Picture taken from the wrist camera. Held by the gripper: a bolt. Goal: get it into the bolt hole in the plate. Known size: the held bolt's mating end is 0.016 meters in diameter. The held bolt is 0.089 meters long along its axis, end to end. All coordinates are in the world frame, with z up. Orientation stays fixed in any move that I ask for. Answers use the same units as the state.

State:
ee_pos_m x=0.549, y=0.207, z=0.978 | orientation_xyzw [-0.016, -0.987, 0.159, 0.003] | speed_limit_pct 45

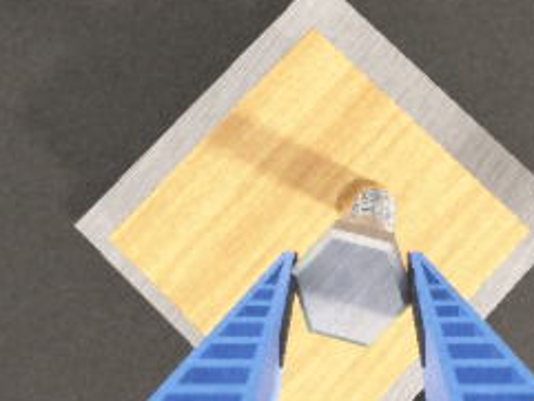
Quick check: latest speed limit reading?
45%

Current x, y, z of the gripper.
x=0.549, y=0.207, z=0.978

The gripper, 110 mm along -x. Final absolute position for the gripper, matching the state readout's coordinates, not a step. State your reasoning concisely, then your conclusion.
Now at x=0.549, y=0.207, z=0.978
Move by x=-0.110, y=0.000, z=0.000
x: 0.549 - 0.110 = 0.439
y: 0.207 + 0.000 = 0.207
z: 0.978 + 0.000 = 0.978
=> x=0.439, y=0.207, z=0.978
